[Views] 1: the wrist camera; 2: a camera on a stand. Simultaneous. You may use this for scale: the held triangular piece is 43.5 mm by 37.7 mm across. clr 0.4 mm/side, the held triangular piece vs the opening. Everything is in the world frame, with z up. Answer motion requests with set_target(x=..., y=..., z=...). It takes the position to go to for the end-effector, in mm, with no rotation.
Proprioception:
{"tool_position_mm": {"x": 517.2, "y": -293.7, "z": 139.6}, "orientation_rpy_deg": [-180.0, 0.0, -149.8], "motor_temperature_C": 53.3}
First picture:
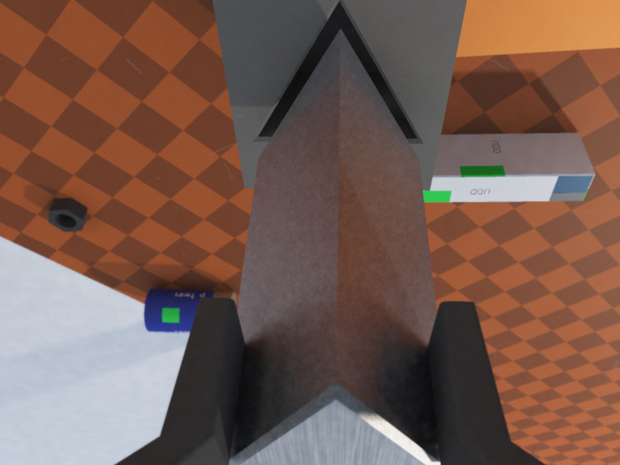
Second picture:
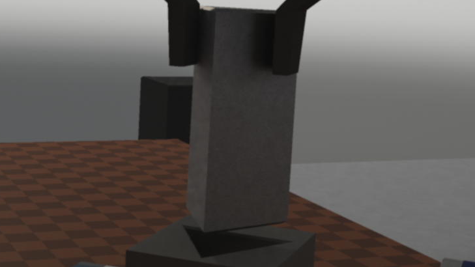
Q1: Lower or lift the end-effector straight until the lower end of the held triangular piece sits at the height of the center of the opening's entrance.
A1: set_target(x=517.2, y=-293.7, z=132.1)
